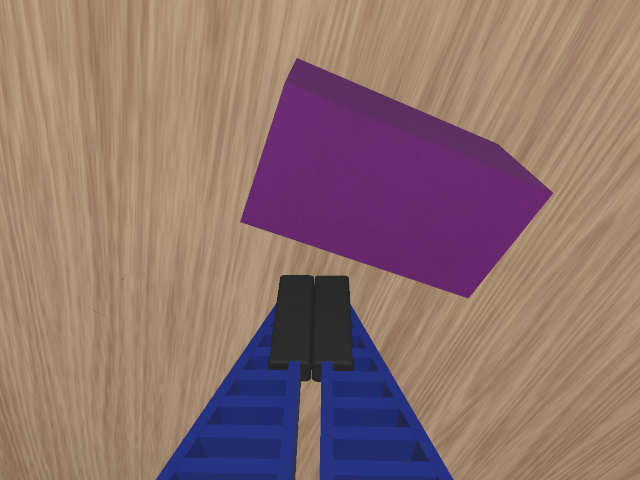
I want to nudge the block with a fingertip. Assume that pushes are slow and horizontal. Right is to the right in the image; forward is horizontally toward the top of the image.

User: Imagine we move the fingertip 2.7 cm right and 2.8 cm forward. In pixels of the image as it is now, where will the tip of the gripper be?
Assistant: [414, 203]

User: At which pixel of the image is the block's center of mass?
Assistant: [383, 178]

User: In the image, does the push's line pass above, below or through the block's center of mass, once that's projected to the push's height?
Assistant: Below it

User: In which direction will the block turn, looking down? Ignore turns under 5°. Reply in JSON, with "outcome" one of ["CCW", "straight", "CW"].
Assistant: {"outcome": "CCW"}

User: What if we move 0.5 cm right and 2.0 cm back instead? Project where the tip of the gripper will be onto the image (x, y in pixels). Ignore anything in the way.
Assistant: [330, 330]
